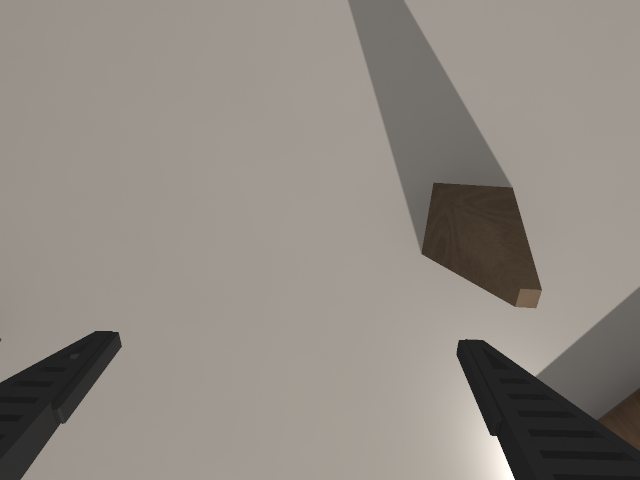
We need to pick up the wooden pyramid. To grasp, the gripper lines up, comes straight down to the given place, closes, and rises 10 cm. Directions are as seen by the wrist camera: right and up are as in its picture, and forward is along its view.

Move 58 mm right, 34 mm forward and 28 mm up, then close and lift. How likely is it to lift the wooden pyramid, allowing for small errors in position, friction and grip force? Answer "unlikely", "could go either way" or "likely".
likely

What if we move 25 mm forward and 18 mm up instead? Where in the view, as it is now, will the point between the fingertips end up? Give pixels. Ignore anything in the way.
(293, 266)

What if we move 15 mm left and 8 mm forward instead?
(235, 334)

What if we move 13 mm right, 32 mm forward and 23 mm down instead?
(334, 388)

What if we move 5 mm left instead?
(266, 342)

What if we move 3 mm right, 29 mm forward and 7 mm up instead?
(304, 299)

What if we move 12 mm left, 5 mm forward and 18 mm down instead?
(242, 407)
